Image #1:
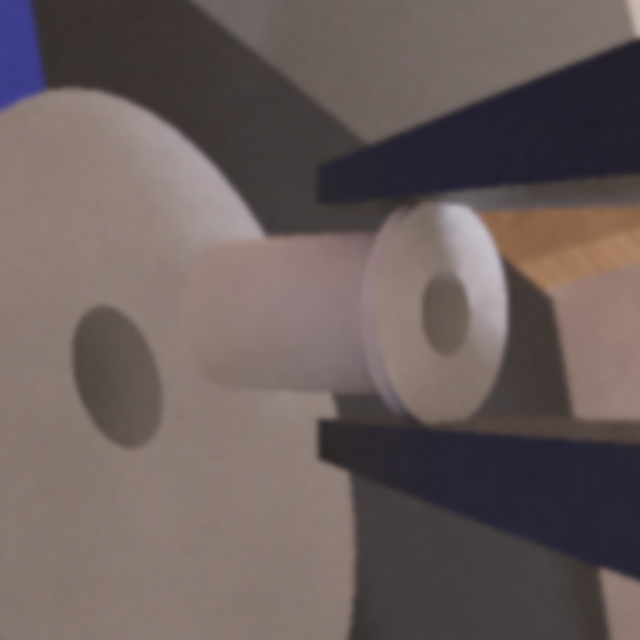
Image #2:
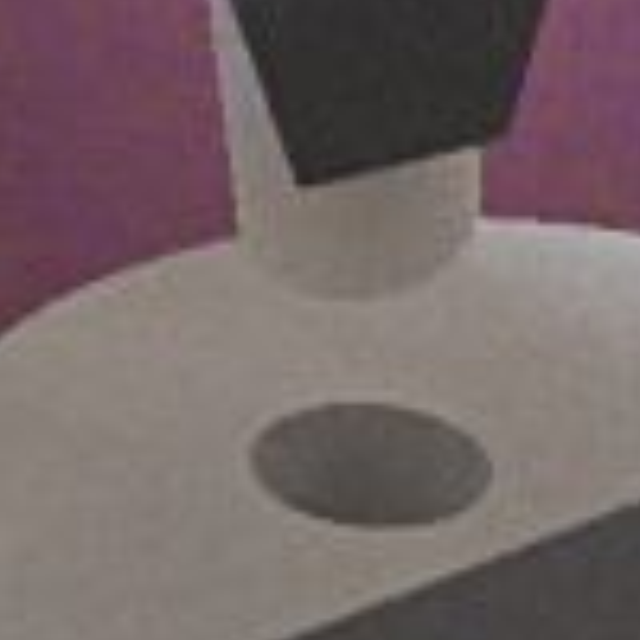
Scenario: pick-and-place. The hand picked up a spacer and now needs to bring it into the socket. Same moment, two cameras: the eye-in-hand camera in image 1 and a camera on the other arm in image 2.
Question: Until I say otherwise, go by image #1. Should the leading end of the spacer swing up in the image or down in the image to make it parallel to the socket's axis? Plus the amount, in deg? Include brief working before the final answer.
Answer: Leading end at (233, 314)
20 mm back along its center line: (377, 313)
If it were straight, that would be at (392, 262)
The difference has a component of 43.4 px down in the image
At about 9.74 px/mm, that's 43.4 / 9.74 = 4.5 mm
Its tail end leans asin(4.5 / 20) = 13° that way, so its leading end points up in the image
So: 13° down
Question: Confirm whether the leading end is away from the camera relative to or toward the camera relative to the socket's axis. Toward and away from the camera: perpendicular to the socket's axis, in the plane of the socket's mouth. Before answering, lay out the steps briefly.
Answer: Image #1: leading end at (233, 314), socket at (119, 376)
Image #2: leading end at (358, 211), socket at (370, 463)
Let g be the gap along the axis, d the offset away from image #1's camera, and s the offset downward in image #1
s ≈ -2.7 mm
In image #1 it looks 14.2 mm out along the axis: 0.82 g + 0.57 d + 0.01 s = 14.2
In image #2 it looks -2.6 mm across the axis (right is positive): 0.89 d + 0.46 s = -2.6
Solving: g = 18.4 mm, d = -1.5 mm
So: toward
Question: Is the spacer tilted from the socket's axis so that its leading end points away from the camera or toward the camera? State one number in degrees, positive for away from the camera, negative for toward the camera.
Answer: 16
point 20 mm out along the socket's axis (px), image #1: (259, 331)
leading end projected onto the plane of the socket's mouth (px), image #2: (336, 449)
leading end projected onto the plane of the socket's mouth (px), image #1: (104, 357)
